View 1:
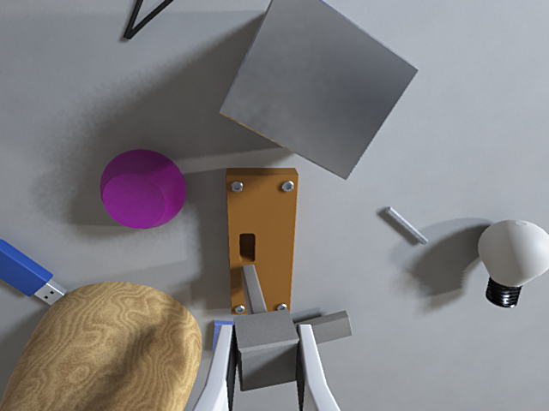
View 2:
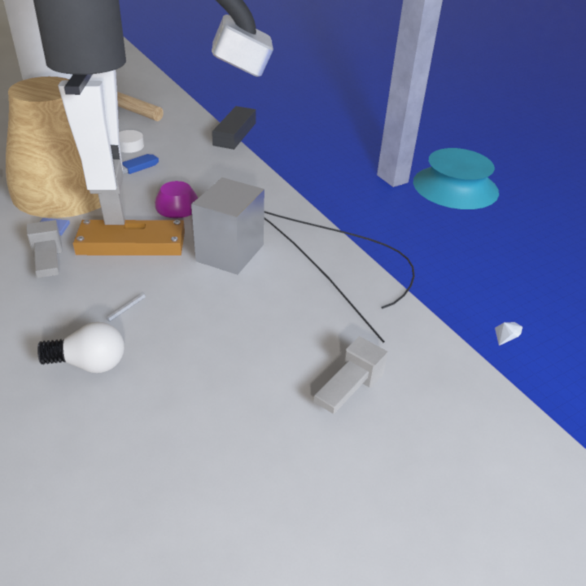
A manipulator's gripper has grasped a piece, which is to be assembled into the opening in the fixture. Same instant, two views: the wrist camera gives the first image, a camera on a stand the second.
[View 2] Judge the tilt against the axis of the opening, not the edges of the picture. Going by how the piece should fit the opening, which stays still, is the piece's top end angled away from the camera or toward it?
The top end is angled 7.5 degrees toward the camera.
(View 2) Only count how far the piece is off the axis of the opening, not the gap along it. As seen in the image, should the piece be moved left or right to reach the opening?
Right
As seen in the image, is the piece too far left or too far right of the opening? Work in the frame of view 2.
Too far left
